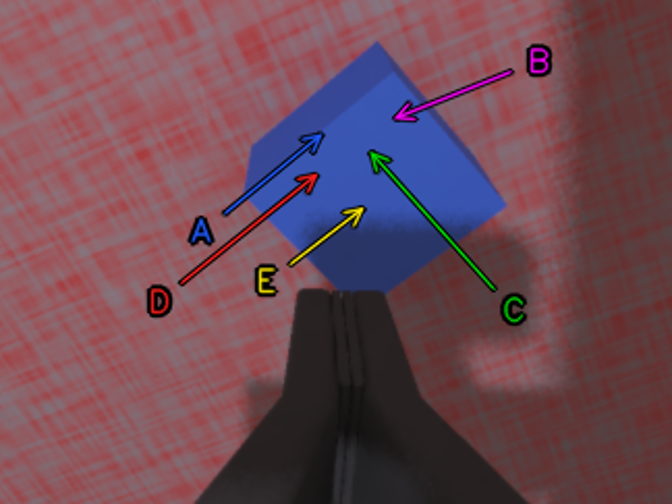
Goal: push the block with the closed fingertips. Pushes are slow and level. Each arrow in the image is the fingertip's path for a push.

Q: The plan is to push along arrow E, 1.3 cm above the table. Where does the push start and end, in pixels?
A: From (290, 264) to (362, 209)

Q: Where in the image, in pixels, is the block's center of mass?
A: (369, 173)

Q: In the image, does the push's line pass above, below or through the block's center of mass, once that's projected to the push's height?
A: Below it

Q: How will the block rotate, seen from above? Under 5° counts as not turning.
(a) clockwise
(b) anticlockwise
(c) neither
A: b
